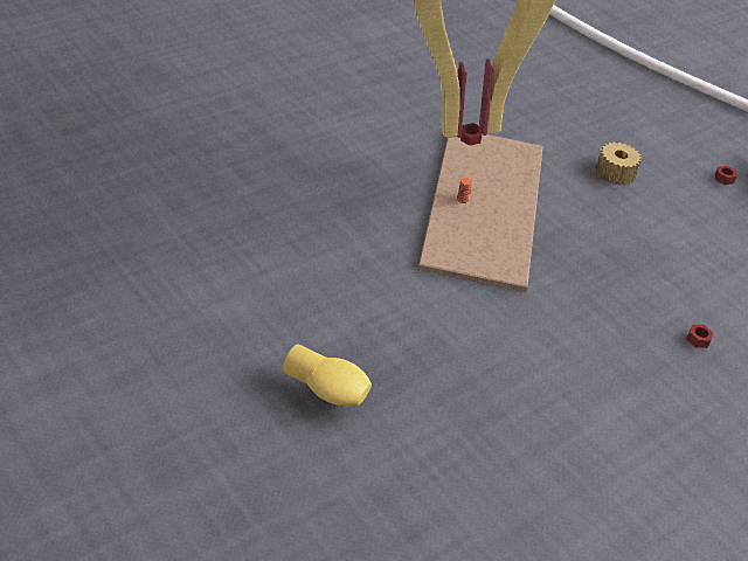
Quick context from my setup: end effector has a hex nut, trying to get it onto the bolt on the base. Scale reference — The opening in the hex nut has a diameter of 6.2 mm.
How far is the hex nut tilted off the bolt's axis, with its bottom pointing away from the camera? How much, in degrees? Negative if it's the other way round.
5.2
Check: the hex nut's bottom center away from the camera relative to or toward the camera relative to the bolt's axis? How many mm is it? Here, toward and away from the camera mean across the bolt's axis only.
away, 9 mm
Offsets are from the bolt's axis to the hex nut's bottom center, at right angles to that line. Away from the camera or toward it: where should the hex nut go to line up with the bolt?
Toward it
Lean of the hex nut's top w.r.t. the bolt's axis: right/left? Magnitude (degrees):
left, 5.3°
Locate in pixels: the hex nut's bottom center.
(471, 138)
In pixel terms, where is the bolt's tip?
(466, 181)
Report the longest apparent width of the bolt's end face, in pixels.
12 px
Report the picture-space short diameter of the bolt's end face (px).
7 px
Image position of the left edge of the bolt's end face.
(460, 179)
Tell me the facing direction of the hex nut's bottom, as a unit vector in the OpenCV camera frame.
[-0.01, 0.68, 0.74]
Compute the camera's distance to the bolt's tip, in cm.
51.2 cm
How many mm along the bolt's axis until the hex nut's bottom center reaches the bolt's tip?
18 mm
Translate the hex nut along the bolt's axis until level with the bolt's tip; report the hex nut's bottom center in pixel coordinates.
(464, 169)
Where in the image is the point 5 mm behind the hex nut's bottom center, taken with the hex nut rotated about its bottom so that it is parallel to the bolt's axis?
(473, 130)
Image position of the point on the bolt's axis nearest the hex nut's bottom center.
(473, 150)
